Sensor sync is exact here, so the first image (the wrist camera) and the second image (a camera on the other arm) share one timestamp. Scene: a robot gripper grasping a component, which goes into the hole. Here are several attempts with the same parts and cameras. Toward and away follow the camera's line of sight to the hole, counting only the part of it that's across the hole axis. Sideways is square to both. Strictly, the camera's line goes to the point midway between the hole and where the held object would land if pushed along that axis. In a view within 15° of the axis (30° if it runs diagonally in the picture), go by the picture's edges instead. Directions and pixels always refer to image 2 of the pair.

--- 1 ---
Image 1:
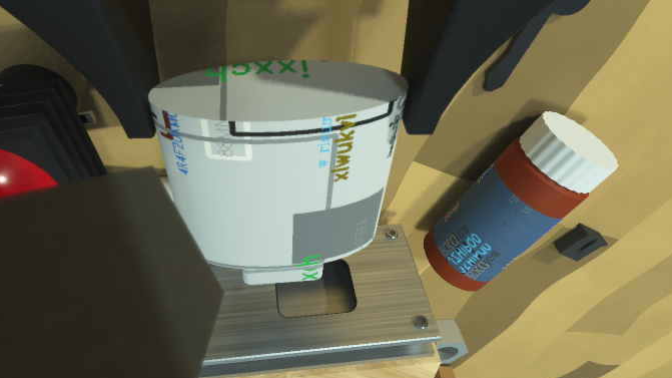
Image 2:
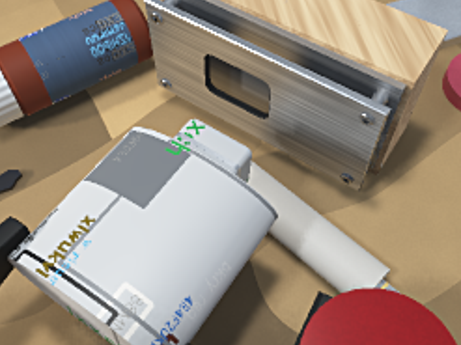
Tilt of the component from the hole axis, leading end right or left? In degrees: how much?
right, 1 degree

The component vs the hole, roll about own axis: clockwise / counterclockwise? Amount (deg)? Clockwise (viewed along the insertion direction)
clockwise, 1 degree

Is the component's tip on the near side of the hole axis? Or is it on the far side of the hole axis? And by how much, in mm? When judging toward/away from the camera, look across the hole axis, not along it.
near side, 10 mm

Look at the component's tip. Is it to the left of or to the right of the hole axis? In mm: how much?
right, 9 mm
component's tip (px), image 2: [221, 148]
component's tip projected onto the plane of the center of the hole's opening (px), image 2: [266, 91]

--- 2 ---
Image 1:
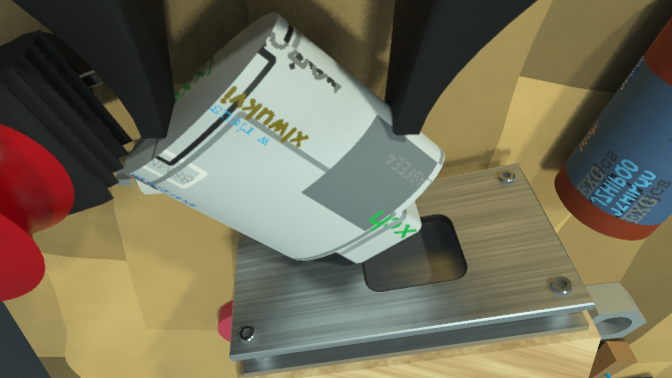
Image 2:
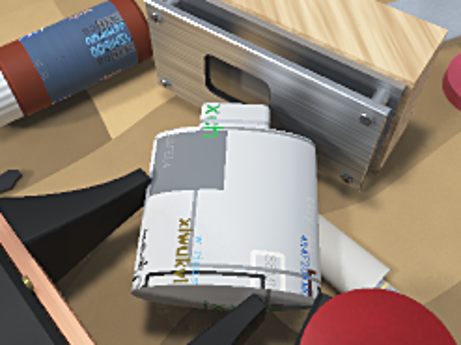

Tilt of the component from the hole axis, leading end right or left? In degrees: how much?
left, 27 degrees

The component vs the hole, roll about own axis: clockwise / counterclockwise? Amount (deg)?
0 degrees

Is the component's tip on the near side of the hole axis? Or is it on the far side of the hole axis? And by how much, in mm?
far side, 3 mm

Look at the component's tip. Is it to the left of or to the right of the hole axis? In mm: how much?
right, 7 mm
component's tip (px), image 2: [235, 118]
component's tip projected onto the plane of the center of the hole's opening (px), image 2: [248, 102]

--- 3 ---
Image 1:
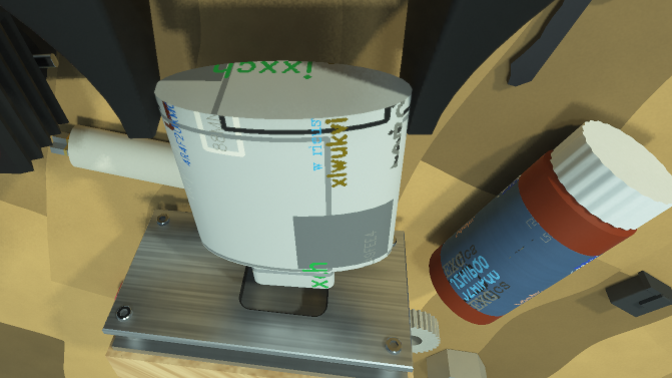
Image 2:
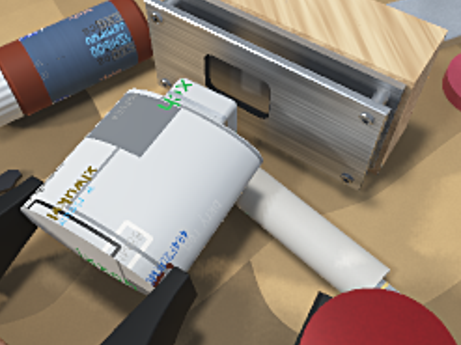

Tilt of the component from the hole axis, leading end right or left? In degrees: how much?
left, 2 degrees

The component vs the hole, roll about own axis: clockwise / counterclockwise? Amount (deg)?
counterclockwise, 1 degree

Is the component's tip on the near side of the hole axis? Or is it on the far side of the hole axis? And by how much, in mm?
far side, 2 mm

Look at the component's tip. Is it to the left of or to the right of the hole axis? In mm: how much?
left, 4 mm
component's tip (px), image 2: [209, 104]
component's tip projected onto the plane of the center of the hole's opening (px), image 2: [227, 83]

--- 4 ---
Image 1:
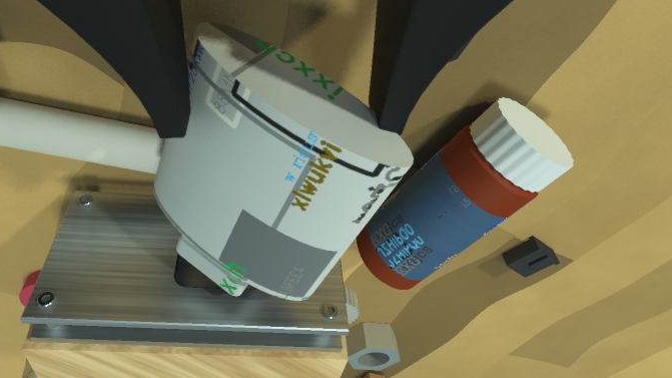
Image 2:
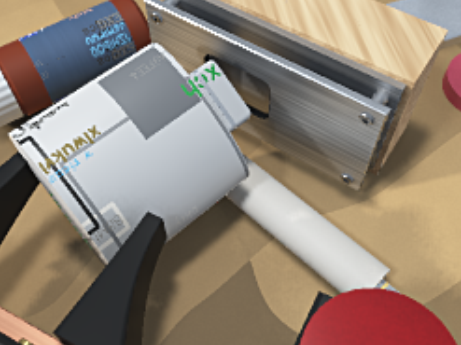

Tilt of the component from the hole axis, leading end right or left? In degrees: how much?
right, 13 degrees

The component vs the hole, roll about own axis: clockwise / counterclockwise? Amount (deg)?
clockwise, 31 degrees

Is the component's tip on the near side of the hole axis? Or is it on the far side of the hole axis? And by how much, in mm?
near side, 4 mm
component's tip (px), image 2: [224, 93]
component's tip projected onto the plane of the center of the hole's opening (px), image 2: [236, 79]

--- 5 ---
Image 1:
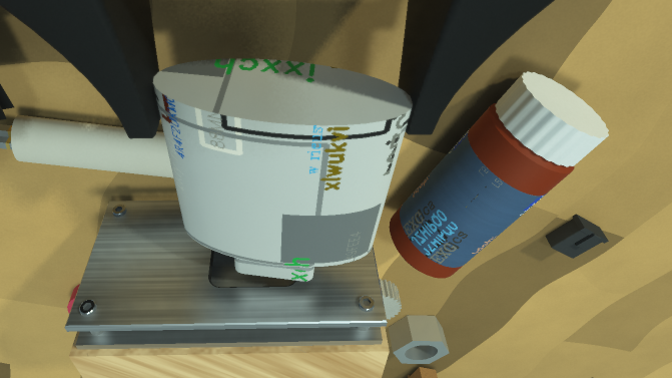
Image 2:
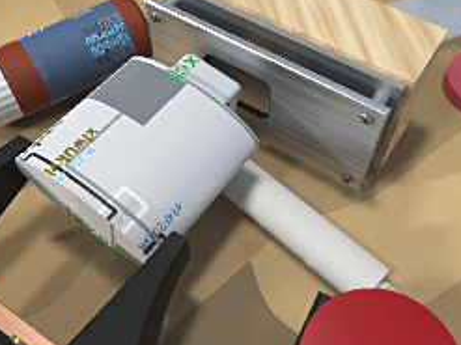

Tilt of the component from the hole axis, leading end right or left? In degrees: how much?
right, 3 degrees

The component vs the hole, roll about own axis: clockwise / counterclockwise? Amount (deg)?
clockwise, 8 degrees

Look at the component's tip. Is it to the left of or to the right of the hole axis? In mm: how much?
left, 8 mm
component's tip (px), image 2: [212, 83]
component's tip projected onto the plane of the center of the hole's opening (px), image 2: [219, 75]

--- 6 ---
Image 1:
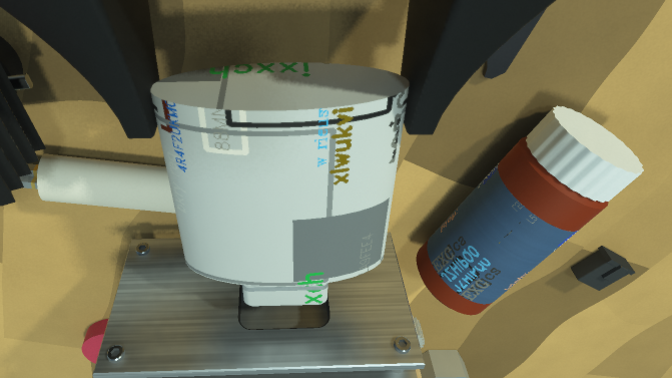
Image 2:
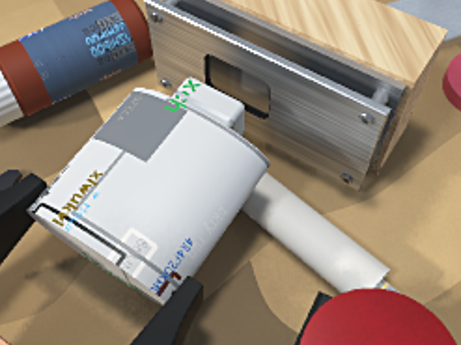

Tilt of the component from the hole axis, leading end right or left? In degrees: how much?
left, 2 degrees

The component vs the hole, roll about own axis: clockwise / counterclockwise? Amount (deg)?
clockwise, 1 degree

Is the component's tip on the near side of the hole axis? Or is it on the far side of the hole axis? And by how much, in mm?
near side, 2 mm

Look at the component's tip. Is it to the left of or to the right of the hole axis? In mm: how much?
left, 1 mm
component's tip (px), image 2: [217, 104]
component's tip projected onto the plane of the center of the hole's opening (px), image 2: [235, 82]
